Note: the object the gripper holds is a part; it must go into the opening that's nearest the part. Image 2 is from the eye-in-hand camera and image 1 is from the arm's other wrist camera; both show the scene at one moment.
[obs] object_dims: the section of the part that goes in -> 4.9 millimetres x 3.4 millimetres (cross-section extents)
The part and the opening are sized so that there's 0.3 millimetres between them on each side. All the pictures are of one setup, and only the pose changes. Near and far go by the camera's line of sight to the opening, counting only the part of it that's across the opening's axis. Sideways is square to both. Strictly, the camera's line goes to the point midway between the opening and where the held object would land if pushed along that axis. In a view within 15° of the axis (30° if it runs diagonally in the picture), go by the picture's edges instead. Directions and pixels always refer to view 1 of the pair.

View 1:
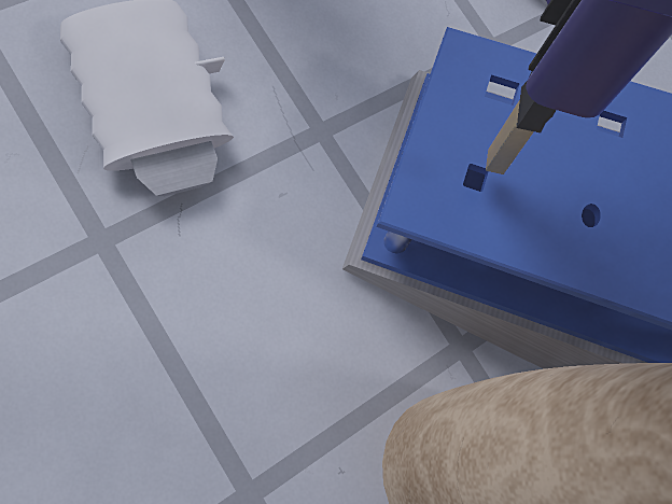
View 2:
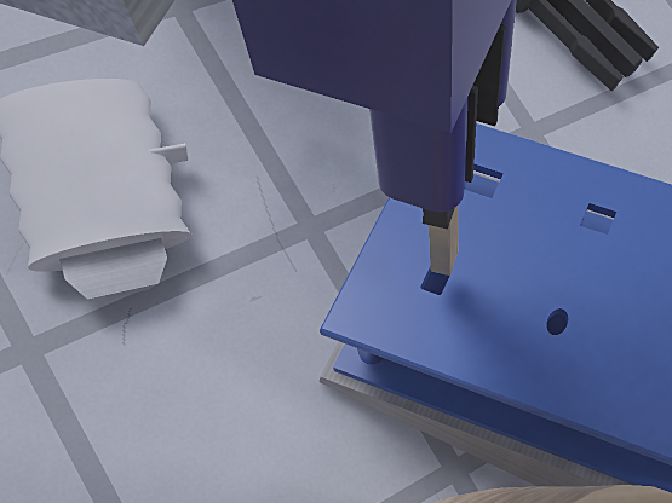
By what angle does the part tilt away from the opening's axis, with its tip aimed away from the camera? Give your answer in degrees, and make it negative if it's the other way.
-0.9
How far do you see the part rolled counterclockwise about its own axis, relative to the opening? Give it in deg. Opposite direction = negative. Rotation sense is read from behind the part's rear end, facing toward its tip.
7.0
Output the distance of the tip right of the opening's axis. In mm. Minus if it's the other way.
1.4
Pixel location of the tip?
[495, 162]
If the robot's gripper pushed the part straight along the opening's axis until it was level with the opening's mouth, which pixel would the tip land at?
[484, 178]

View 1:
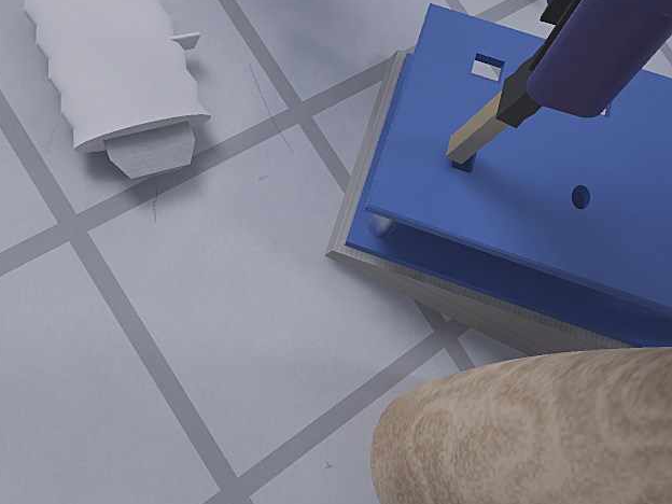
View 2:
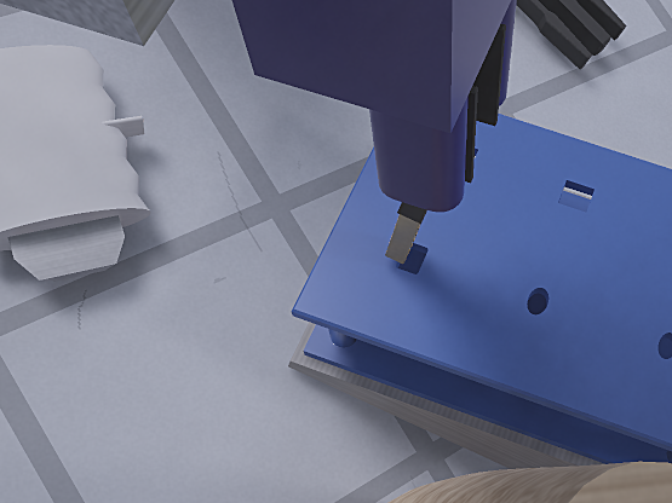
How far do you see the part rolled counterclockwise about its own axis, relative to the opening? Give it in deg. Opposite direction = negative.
0.0
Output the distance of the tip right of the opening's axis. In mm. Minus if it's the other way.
-2.1
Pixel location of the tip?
[455, 150]
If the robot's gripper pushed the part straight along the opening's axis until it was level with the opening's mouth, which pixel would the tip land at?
[452, 155]
